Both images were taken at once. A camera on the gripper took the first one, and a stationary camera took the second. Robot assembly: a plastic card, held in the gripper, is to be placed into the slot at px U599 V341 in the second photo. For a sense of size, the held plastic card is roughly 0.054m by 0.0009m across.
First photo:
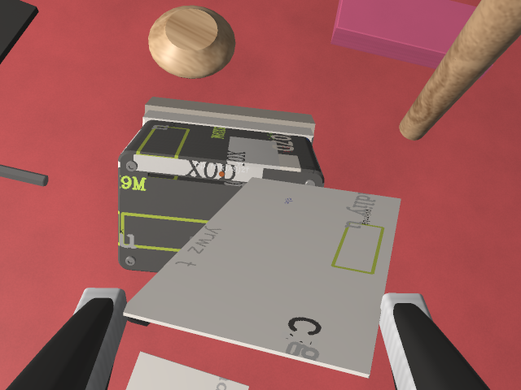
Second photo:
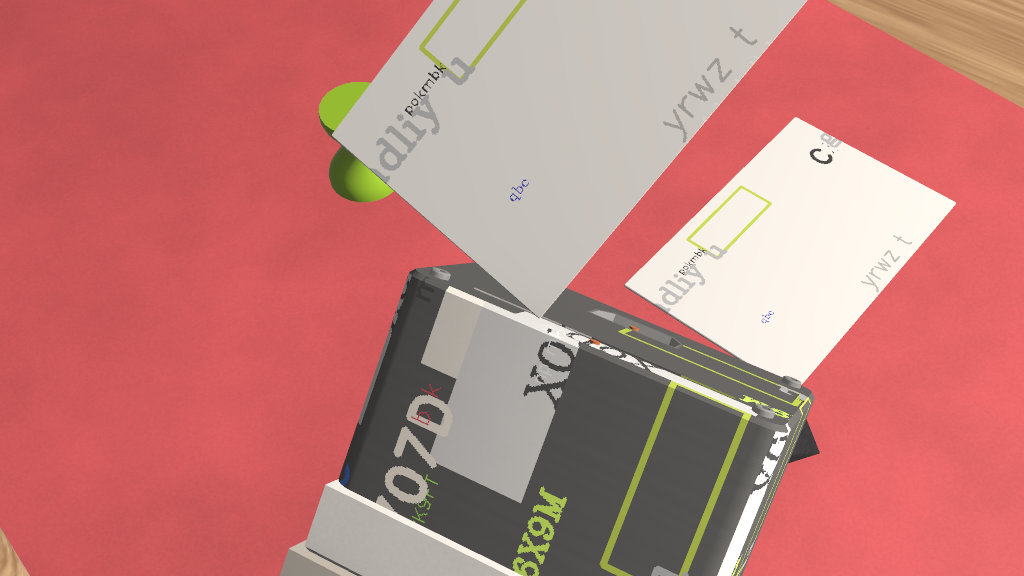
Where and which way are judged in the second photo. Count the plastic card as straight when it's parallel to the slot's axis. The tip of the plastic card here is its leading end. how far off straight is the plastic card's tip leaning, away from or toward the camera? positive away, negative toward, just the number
+4°
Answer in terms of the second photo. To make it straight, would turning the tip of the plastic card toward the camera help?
Yes
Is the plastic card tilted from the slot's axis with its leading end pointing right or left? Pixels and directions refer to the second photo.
Left
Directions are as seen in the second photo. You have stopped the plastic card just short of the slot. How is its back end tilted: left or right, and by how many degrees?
Right, 19°
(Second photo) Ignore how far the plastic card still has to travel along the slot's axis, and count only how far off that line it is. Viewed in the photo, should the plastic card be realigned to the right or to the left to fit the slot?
Right
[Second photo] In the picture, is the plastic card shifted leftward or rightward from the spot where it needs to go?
It's shifted leftward.
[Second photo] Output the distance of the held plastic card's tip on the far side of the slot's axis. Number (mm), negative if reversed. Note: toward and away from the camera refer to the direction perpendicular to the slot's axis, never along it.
5.5
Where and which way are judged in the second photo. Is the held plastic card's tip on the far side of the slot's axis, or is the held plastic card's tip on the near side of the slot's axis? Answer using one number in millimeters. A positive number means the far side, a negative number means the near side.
5.5
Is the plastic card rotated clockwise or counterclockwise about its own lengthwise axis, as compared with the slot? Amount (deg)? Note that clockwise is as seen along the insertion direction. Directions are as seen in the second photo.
Counterclockwise, 6 degrees
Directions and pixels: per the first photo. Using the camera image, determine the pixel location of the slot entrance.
[220, 182]
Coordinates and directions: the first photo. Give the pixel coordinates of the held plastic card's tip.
[323, 188]
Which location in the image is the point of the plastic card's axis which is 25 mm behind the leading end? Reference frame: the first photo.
[306, 217]
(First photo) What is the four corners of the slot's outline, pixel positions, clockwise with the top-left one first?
[149, 173], [290, 187], [290, 191], [149, 177]
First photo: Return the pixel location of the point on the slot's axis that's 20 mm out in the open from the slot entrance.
[217, 204]
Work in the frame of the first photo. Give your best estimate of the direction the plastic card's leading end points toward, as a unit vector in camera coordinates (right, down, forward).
[0.32, -0.38, 0.87]
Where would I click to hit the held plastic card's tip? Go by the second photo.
[434, 226]
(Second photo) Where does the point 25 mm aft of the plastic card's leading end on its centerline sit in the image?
[515, 124]
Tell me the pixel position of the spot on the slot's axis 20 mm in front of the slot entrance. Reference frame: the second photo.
[636, 242]
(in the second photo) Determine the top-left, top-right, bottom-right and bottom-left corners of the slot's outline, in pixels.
[475, 289], [478, 288], [731, 396], [730, 397]
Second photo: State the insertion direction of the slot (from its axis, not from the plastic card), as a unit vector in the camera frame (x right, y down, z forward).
[-0.33, 0.93, 0.17]
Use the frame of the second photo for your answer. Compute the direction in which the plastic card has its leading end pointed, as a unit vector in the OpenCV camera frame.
[-0.62, 0.75, 0.22]
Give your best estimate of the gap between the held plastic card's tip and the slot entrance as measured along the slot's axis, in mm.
9.2 mm
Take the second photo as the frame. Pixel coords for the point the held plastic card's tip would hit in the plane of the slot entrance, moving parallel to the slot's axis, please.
[418, 270]
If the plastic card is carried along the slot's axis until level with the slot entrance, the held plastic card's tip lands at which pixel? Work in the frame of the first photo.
[320, 178]
